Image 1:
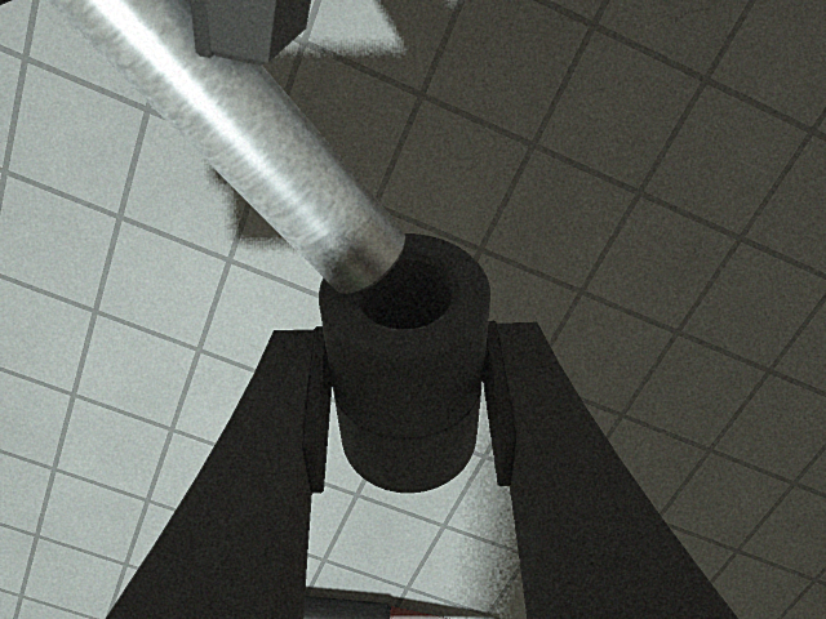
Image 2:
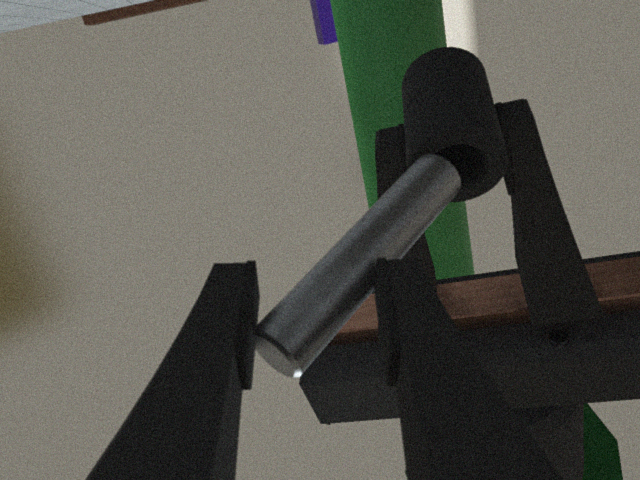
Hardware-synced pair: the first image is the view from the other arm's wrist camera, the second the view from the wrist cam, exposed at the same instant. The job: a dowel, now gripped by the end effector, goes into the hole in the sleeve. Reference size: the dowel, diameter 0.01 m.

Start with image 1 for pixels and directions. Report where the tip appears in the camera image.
(372, 262)
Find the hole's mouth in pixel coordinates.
(404, 288)
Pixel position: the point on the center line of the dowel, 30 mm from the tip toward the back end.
(165, 39)
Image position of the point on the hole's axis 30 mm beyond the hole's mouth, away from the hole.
(396, 32)
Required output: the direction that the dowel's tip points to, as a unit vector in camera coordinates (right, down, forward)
[0.57, 0.62, 0.54]
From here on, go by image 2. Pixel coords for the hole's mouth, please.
(457, 168)
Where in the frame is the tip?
(439, 174)
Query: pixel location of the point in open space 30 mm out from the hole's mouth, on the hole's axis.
(477, 291)
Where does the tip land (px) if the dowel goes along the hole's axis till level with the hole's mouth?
(437, 165)
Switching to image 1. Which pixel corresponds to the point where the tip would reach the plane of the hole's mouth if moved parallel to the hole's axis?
(373, 279)
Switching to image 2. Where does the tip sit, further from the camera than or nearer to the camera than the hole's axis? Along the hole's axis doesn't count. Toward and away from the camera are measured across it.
nearer
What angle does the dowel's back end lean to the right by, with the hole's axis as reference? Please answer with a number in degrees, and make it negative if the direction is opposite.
-34
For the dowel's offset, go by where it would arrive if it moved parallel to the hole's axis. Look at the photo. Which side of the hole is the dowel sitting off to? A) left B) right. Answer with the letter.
A
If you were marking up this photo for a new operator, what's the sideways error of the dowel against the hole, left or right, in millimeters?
Left, 3.6 mm
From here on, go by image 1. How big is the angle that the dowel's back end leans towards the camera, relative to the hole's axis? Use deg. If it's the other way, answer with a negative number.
-10
